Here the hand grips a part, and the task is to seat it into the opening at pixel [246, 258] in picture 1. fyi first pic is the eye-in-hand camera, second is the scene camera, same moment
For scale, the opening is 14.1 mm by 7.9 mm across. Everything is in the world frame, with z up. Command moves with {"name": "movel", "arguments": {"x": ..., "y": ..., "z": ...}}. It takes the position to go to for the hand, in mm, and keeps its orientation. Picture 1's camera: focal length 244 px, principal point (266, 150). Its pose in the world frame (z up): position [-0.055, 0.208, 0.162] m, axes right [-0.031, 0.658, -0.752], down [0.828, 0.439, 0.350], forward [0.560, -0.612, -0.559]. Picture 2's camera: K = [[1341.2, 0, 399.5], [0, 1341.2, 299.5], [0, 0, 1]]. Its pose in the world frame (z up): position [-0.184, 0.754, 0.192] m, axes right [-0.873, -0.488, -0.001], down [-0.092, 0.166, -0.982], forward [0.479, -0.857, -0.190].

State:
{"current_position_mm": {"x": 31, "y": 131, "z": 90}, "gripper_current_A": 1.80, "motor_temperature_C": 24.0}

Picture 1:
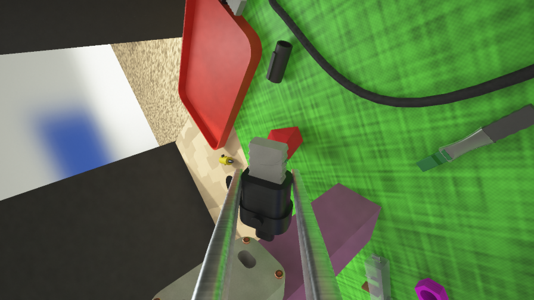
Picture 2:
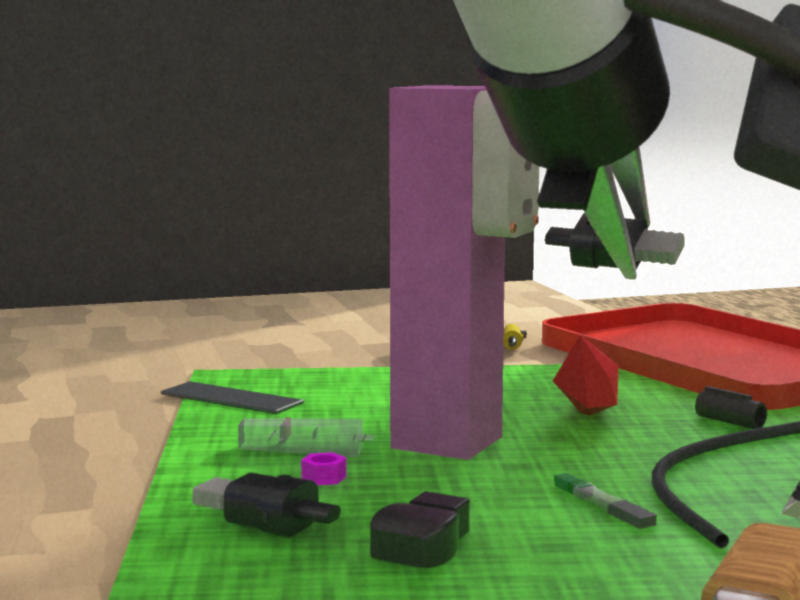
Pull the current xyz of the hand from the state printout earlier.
{"x": 31, "y": 131, "z": 90}

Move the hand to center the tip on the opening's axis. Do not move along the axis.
{"name": "movel", "arguments": {"x": 31, "y": 129, "z": 104}}

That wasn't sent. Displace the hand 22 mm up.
{"name": "movel", "arguments": {"x": 31, "y": 131, "z": 112}}
